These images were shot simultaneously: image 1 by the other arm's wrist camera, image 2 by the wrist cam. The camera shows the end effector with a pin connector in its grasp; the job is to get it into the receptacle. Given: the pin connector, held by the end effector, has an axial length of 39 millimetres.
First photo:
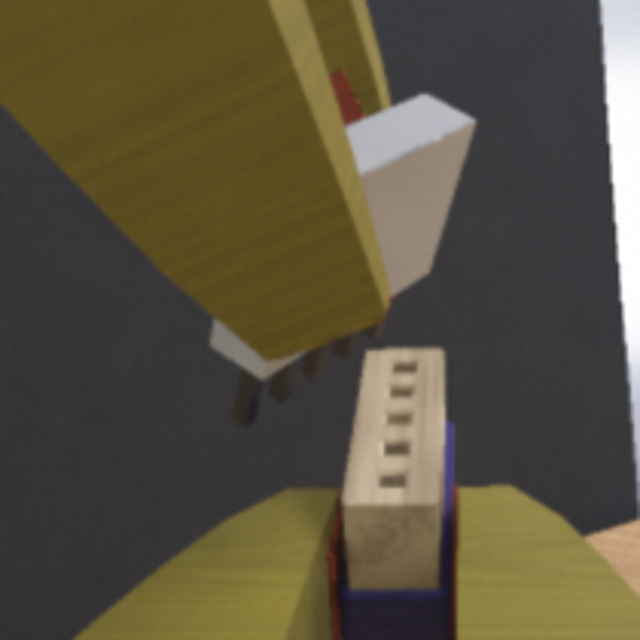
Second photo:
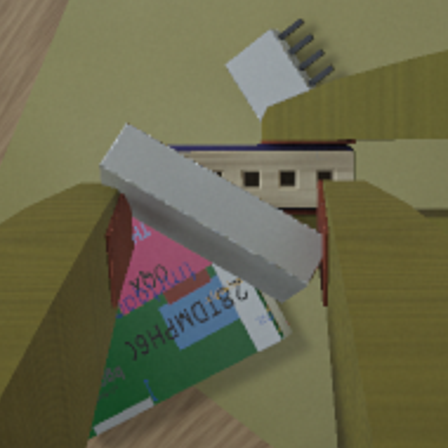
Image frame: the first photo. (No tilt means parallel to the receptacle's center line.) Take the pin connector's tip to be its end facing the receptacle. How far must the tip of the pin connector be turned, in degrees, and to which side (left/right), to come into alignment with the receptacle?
15 degrees, right
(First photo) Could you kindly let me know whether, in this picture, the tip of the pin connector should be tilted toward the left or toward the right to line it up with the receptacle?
The tip should be tilted toward the right.
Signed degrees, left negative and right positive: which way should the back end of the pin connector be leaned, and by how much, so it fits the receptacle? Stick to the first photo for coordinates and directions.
-15°
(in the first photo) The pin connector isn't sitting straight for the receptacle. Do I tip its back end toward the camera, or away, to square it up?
Away
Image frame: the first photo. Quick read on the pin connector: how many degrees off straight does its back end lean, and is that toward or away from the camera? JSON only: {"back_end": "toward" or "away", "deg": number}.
{"back_end": "toward", "deg": 12}
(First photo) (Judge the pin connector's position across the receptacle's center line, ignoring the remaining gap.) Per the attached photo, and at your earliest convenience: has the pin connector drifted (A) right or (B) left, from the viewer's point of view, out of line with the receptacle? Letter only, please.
B
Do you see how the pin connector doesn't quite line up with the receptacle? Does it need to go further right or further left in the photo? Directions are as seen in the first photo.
It needs to go further right.
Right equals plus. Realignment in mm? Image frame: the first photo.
12.1 mm
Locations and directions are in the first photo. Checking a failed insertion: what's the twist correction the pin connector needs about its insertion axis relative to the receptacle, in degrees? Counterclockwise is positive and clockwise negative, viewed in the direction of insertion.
30°
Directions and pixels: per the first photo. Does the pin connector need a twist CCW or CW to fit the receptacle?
It needs a 30° twist CCW.
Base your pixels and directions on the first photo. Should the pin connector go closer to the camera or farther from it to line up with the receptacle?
Closer
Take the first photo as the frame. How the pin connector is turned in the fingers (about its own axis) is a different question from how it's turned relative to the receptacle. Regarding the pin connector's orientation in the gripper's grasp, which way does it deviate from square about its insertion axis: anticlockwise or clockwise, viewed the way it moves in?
Clockwise
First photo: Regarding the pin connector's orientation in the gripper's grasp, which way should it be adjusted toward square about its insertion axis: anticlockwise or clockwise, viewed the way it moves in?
Anticlockwise
